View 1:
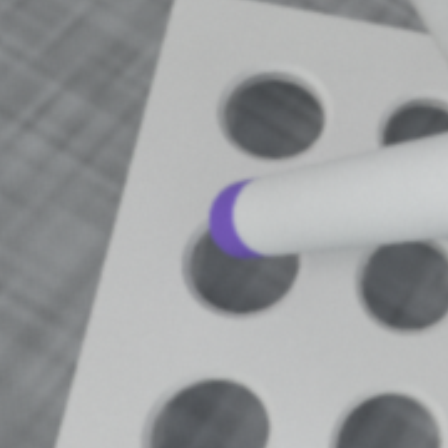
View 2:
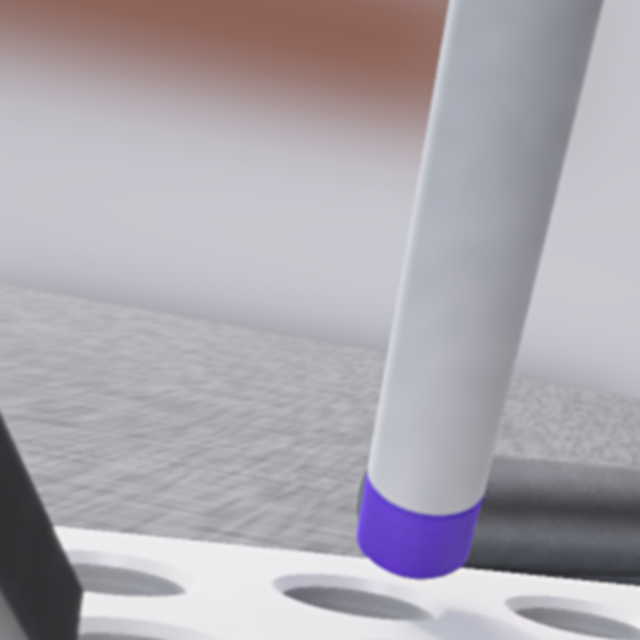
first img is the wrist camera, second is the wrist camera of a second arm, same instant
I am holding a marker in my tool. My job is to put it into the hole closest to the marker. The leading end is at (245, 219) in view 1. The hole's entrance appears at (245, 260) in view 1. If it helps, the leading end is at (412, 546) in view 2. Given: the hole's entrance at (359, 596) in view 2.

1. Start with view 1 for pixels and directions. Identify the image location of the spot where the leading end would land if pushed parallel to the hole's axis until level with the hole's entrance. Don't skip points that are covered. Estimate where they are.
(246, 229)
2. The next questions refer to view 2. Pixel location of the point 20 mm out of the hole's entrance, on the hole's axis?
(381, 459)
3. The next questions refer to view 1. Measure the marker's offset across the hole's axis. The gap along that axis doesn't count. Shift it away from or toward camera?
Toward
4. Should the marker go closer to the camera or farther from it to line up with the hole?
Closer
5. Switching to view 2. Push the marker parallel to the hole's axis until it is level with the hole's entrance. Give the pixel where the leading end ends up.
(403, 598)
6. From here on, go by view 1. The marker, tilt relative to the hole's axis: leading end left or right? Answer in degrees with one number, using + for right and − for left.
-24.6
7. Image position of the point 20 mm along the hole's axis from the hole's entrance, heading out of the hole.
(243, 235)
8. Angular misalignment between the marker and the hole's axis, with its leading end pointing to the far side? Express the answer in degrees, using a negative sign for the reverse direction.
15.3
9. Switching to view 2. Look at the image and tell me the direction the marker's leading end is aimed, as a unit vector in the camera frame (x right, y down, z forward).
[-0.17, 0.73, 0.66]
